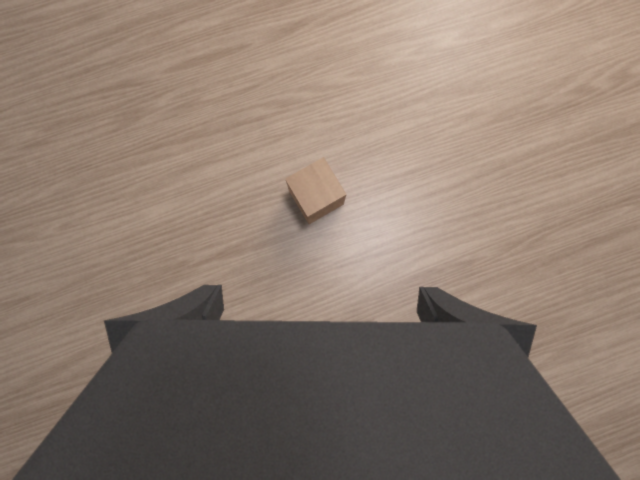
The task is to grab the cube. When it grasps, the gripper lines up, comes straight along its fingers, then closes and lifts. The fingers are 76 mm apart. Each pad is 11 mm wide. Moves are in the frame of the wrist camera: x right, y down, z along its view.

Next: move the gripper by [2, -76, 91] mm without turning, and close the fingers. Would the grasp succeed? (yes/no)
no

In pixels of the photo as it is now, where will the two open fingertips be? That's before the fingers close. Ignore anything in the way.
[263, 155] and [383, 156]

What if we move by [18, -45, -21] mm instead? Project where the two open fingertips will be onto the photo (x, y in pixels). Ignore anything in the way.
[261, 171] and [487, 173]

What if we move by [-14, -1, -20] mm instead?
[168, 301] and [392, 303]
